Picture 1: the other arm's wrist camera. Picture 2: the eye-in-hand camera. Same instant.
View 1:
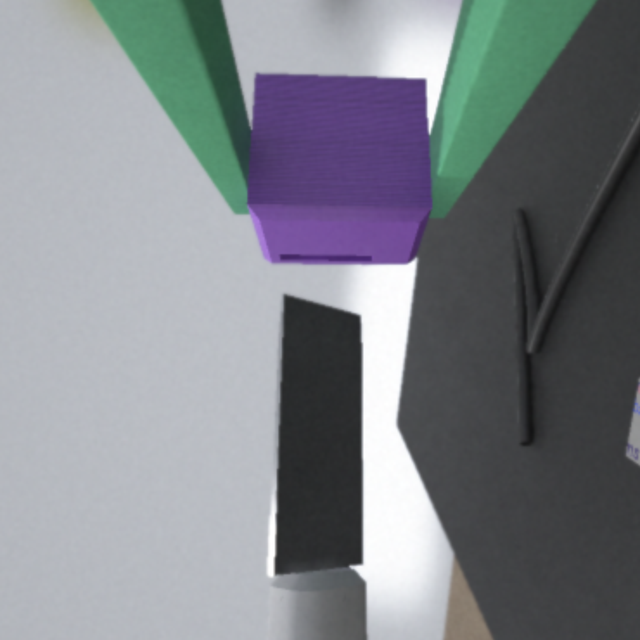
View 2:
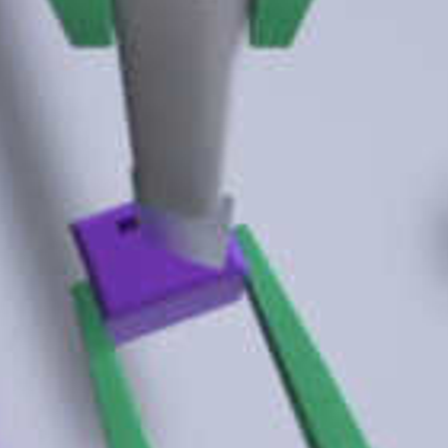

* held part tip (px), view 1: (323, 305)
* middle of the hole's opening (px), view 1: (326, 257)
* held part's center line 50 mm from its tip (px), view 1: (318, 599)
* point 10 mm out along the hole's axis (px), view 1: (325, 300)
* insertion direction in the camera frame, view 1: [0.00, -0.96, 0.28]
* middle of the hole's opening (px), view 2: (158, 213)
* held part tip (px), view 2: (182, 256)
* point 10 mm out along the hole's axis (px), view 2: (157, 199)
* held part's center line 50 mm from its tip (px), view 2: (181, 175)
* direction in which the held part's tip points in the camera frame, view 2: [-0.03, 0.25, 0.97]
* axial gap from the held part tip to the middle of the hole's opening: 17 mm
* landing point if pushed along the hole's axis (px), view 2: (182, 275)
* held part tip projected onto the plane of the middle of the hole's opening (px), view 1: (325, 224)
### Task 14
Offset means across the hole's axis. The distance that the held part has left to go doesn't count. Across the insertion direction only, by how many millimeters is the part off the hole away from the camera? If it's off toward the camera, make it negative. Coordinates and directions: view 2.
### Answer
-15 mm
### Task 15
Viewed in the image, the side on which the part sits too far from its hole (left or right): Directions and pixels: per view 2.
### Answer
Right
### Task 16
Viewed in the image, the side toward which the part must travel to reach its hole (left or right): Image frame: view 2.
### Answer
Left
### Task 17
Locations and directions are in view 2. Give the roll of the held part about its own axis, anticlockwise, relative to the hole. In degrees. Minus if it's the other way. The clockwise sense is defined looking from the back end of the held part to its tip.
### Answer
-39.4
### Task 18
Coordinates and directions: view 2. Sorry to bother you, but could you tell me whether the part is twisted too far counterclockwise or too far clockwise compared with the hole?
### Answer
Clockwise
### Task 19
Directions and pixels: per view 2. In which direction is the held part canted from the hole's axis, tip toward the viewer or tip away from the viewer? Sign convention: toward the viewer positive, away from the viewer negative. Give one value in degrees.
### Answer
0.0
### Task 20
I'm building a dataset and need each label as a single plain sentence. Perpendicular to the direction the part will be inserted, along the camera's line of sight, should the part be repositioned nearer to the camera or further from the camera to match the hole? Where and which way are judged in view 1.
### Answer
It should be repositioned further from the camera.
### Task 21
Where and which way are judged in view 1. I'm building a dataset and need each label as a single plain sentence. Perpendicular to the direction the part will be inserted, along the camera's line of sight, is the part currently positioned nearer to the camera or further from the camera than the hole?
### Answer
It is positioned nearer to the camera.
